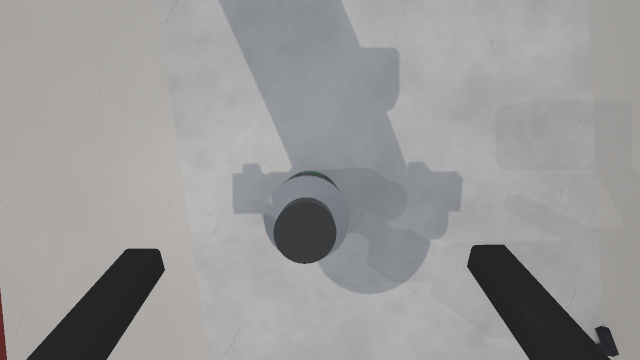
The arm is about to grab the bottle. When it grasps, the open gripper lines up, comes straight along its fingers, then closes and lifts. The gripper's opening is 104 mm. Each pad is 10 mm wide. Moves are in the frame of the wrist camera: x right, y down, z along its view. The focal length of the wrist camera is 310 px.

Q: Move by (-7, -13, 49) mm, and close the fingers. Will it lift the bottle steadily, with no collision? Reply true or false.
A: true
